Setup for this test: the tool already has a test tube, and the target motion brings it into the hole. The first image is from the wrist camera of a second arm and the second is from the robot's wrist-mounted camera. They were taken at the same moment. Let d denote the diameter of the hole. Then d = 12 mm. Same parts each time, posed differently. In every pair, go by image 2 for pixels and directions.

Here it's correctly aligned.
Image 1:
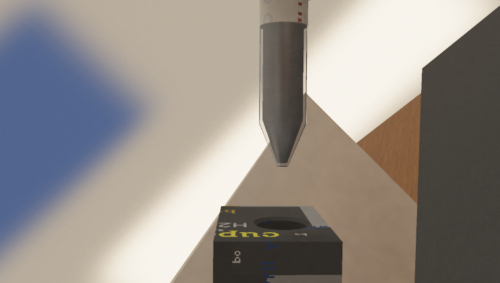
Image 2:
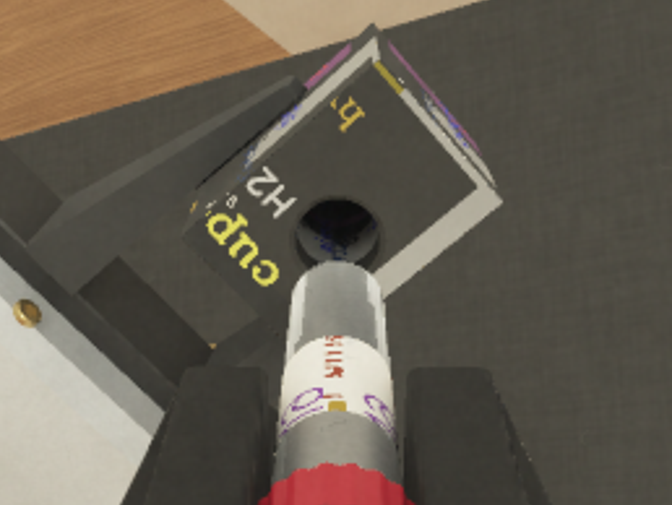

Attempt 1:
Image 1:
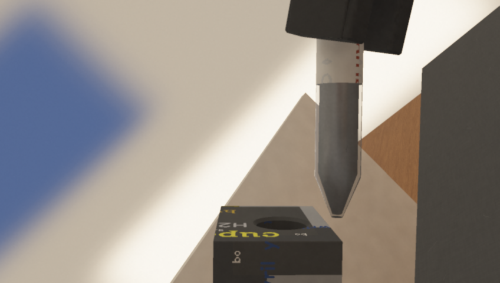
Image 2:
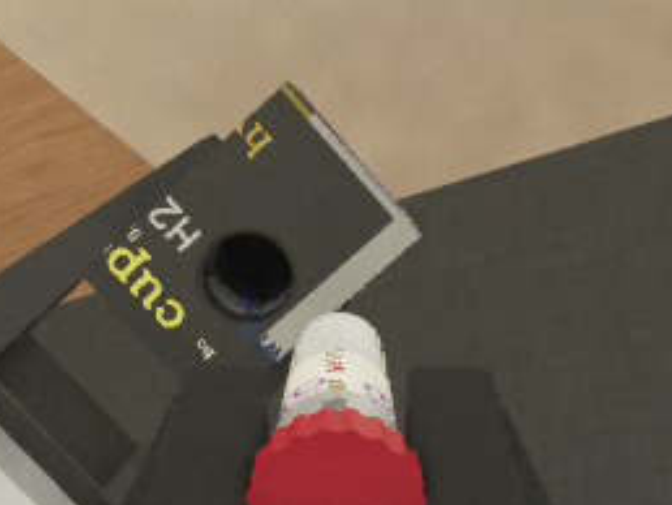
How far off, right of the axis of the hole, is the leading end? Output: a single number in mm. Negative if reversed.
12.0

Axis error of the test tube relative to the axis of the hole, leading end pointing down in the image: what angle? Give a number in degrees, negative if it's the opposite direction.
0

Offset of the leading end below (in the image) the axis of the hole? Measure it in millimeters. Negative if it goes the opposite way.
7.9
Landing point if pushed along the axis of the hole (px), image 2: (338, 339)

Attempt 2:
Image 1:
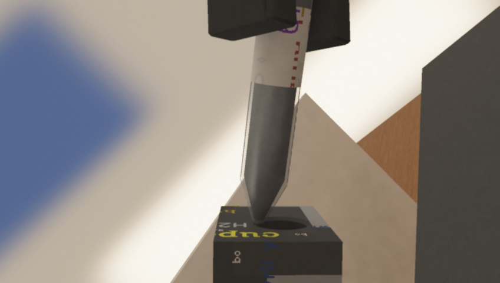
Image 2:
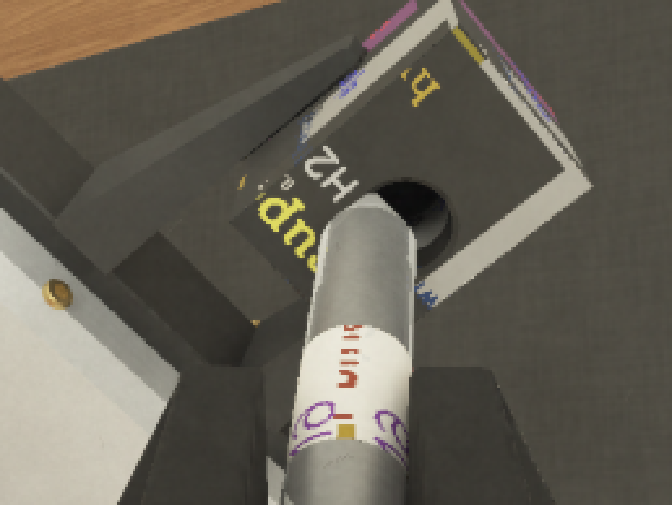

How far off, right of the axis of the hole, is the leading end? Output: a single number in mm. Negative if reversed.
-3.9

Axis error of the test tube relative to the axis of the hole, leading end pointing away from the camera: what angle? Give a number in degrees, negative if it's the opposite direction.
-10

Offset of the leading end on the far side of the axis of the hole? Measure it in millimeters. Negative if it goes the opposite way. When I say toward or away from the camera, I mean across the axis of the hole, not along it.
-3.9
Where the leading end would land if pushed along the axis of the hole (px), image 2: (371, 202)

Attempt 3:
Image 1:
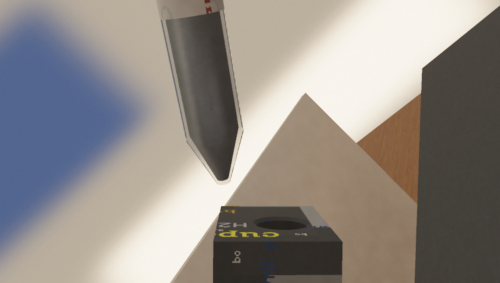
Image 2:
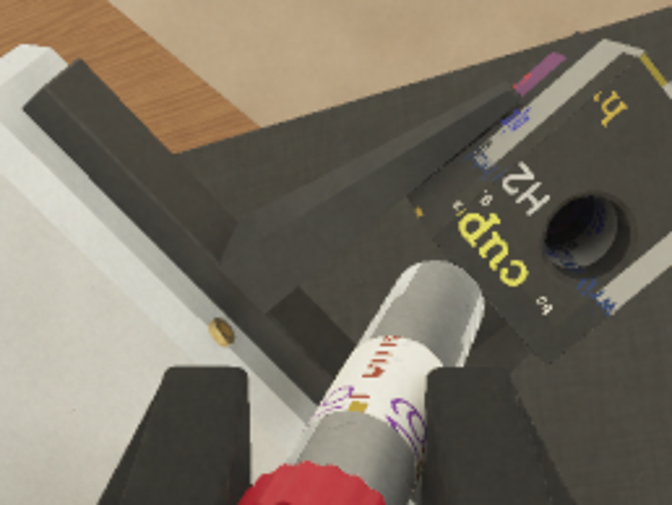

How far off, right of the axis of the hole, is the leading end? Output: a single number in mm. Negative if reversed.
-20.9

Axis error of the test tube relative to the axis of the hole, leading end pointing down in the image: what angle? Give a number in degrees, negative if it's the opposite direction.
-5

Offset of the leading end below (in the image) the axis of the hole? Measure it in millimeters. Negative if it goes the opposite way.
1.2
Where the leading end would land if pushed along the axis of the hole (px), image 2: (437, 250)

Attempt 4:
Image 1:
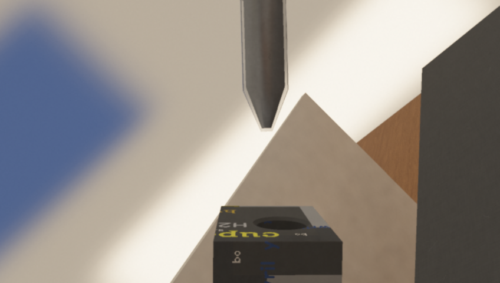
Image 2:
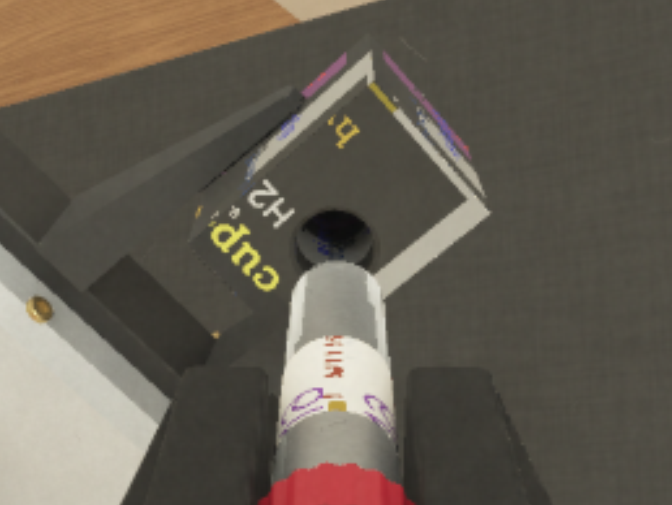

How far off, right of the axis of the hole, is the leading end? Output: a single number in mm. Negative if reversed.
0.4

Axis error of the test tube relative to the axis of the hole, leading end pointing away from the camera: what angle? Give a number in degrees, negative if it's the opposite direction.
2

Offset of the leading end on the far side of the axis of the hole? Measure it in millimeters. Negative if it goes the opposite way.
-5.0
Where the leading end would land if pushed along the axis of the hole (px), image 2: (337, 218)

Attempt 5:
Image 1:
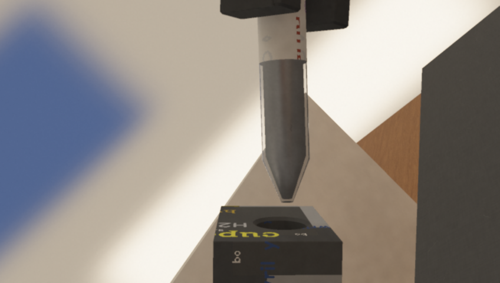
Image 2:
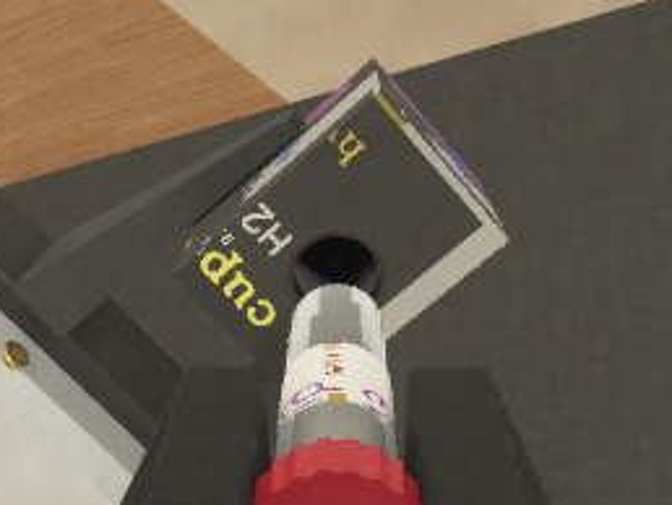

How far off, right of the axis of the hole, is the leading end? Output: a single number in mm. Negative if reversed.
0.0

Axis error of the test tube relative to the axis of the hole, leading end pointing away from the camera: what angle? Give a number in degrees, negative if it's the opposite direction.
3

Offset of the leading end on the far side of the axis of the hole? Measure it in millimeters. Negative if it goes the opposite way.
1.6
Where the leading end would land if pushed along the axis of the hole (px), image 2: (337, 292)
